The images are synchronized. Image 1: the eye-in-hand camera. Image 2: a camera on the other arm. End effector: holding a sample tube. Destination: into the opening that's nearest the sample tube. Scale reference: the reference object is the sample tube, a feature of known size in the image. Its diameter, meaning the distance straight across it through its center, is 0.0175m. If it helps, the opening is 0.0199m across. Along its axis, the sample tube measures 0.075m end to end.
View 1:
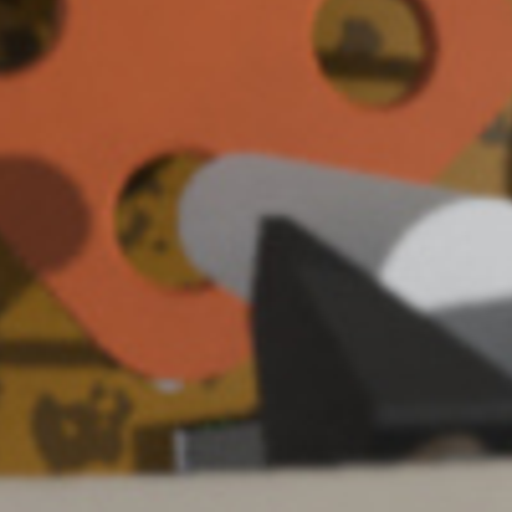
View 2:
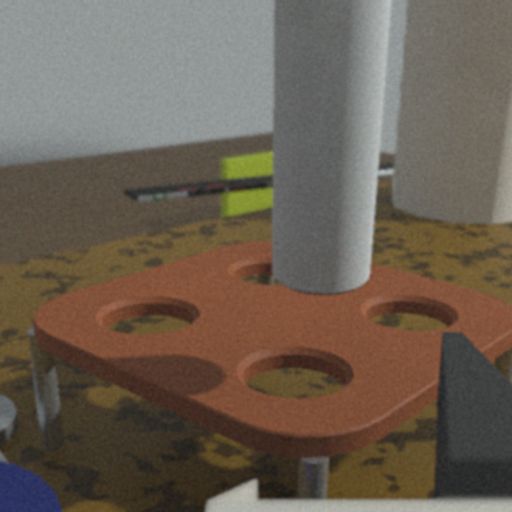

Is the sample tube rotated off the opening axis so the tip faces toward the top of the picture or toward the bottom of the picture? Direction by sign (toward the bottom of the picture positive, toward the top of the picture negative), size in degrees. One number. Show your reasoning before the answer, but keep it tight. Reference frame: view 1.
Tip at (241, 218)
50 mm back along its center line: (368, 271)
If it were straight, that would be at (382, 216)
The difference has a component of 54.7 px toward the bottom of the picture
At about 10.87 px/mm, that's 54.7 / 10.87 = 5.0 mm
Its back end leans asin(5.0 / 50) = 6° that way, so its tip points toward the top of the picture
Answer: -6
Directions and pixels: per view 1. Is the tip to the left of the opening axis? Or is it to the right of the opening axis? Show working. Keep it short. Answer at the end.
Tip at (241, 218), opening at (180, 220)
Gap along the axis ≈ 18.7 mm
Pushed straight in, it lands at (207, 219)
Its miss has a component of 27.1 px to the right
Scale that way ≈ 6.61 px/mm
Offset = 27.1 / 6.61 = 4.1 mm
Answer: Right
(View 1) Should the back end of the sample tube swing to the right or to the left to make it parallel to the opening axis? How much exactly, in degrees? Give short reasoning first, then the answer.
Tip at (241, 218)
50 mm back along its center line: (368, 271)
If it were straight, that would be at (382, 216)
The difference has a component of 11.8 px to the left
At about 9.85 px/mm, that's 11.8 / 9.85 = 1.2 mm
Its back end leans asin(1.2 / 50) = 1° that way, so its tip points to the right
Answer: Right, 1 degree
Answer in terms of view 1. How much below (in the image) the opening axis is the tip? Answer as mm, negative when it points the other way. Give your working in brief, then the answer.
Tip at (241, 218), opening at (180, 220)
Gap along the axis ≈ 18.7 mm
Pushed straight in, it lands at (207, 219)
Its miss has a component of 0.8 px toward the top of the picture
Scale that way ≈ 6.86 px/mm
Offset = 0.8 / 6.86 = 0.1 mm
Answer: -0.1
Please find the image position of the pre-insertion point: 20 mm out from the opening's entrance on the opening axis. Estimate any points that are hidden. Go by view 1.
(213, 219)
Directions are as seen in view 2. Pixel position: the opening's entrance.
(295, 370)
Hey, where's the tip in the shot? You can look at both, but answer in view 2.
(320, 276)
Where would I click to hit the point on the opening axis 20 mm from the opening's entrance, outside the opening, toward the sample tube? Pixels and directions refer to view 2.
(298, 270)
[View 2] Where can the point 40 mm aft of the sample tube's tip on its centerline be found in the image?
(330, 39)
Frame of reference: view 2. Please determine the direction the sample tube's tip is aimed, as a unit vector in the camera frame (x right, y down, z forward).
[-0.03, 0.86, 0.52]
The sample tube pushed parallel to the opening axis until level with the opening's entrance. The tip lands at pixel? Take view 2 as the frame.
(316, 369)
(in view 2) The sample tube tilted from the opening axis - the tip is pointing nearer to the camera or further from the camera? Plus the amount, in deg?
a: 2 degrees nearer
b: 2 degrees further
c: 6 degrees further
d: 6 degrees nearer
c
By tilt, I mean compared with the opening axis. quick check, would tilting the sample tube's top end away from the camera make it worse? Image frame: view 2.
no
